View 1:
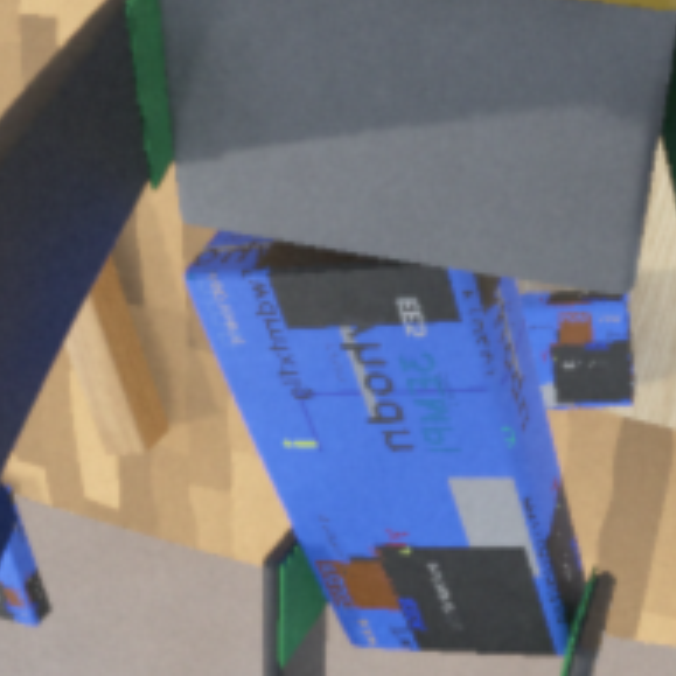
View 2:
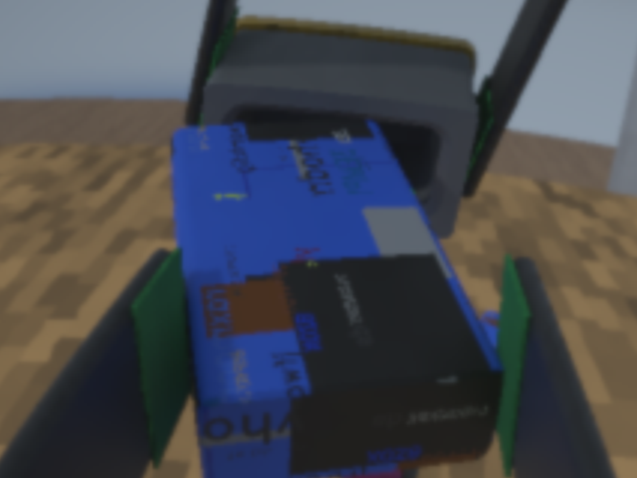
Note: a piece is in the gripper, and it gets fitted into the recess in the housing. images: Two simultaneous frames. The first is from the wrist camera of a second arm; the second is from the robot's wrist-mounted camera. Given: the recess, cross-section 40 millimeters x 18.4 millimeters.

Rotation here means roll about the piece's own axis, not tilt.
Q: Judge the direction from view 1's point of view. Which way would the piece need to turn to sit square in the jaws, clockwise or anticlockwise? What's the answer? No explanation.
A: Clockwise
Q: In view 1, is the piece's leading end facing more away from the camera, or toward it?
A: Toward
